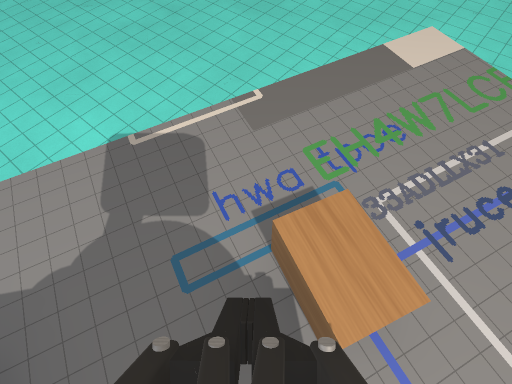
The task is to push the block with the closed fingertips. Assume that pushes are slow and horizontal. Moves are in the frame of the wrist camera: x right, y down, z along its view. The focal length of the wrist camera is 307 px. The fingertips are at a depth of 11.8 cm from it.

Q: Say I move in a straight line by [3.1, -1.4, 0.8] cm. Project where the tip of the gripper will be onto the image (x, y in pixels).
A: [325, 274]

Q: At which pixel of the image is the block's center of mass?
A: [337, 270]

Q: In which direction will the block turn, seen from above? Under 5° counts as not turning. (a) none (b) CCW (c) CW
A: a
